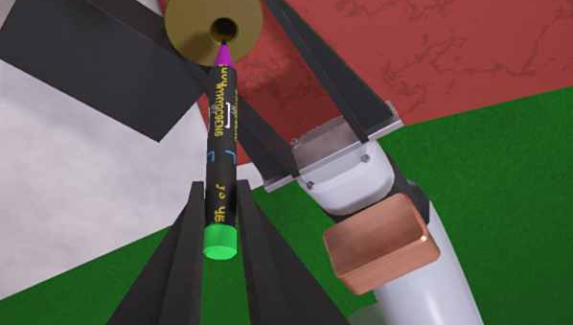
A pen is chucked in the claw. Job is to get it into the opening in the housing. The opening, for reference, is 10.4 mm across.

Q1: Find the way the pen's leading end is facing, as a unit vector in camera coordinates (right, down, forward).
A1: [0.03, -0.86, 0.50]
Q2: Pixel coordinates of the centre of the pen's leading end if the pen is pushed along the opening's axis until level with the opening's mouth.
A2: [223, 31]
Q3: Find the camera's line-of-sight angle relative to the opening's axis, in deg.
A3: 23 degrees
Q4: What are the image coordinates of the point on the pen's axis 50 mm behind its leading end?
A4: [221, 152]
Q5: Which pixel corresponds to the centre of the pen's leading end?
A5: [223, 39]
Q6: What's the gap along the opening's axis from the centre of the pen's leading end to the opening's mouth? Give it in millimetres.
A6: 7.4 mm
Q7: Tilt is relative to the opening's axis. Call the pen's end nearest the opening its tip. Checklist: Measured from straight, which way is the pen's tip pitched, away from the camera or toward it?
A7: The tip is pitched 22° toward the camera.
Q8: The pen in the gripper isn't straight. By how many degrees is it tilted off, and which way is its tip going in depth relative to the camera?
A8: 22°, tip toward the camera
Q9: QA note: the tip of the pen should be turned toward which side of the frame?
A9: Left
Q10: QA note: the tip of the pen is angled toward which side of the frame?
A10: Right
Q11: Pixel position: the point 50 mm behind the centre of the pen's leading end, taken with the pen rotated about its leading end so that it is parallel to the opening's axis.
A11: [225, 109]
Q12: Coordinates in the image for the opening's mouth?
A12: [223, 31]
